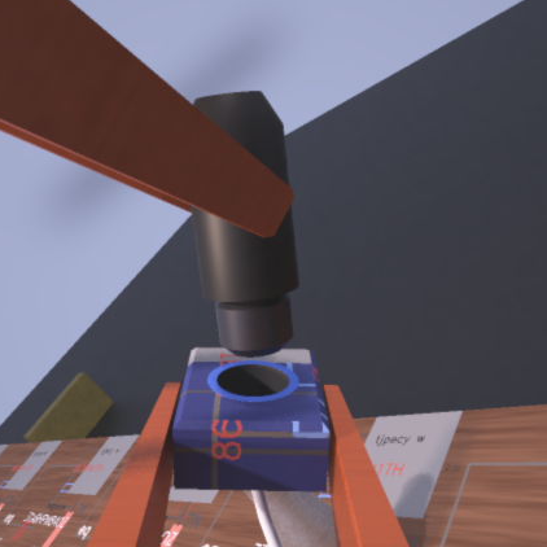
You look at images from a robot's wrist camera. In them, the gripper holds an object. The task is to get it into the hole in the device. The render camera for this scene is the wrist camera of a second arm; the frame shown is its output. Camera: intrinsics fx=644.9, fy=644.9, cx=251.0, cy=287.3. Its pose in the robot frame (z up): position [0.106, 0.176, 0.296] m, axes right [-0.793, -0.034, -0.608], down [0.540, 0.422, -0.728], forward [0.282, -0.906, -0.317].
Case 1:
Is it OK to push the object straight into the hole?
Not yet. Swing the object's back end 7° to the right and 5° nearer to the camera, pivoting on its tip. Shift the object 1 mm to the left and 3 mm further from the camera. Then slide it straight in.

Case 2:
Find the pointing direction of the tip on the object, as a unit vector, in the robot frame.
[0.50, 0.21, -0.84]

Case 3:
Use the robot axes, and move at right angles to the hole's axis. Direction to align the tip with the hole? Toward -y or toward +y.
-y

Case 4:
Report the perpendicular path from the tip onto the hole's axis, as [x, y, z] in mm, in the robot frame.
[1.0, -2.5, 0.4]
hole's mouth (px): (253, 379)
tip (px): (257, 348)
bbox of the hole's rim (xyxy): [216, 364, 289, 397]
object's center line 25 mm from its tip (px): (245, 240)
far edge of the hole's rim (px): (253, 364)
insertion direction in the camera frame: [-0.02, 0.95, 0.31]
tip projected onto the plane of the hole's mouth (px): (257, 384)
